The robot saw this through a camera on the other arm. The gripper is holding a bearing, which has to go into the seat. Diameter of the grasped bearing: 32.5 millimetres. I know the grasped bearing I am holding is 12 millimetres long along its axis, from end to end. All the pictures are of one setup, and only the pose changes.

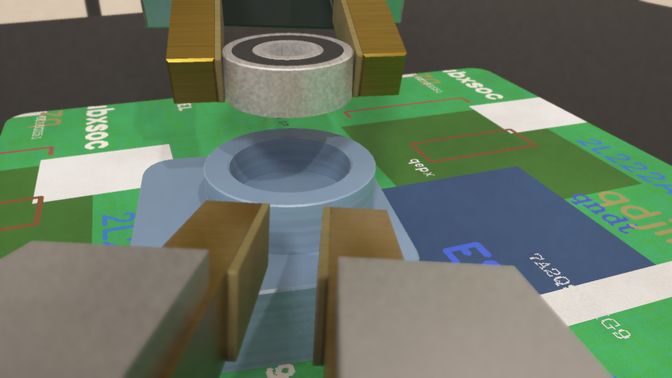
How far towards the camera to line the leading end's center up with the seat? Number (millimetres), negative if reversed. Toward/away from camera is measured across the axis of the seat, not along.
0.0
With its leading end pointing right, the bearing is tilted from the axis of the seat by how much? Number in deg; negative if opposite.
0

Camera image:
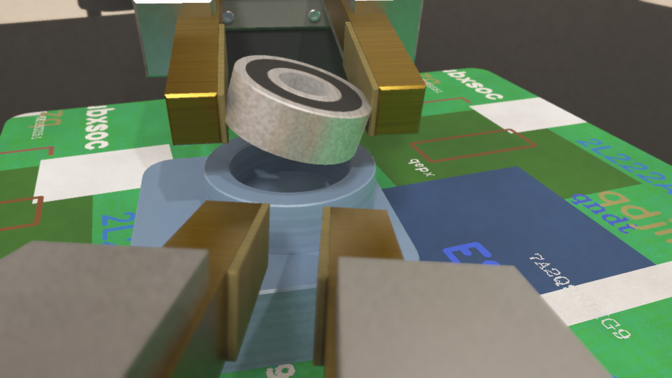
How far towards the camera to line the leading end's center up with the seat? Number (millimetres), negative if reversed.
-15.4
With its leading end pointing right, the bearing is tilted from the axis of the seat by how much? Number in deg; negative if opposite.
-17
